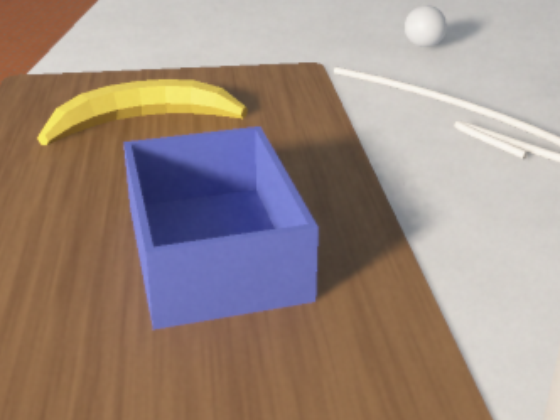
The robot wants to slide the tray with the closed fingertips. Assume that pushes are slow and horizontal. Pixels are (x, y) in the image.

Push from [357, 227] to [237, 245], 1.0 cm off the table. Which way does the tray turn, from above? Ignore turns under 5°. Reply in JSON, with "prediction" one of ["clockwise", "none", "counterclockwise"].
{"prediction": "clockwise"}
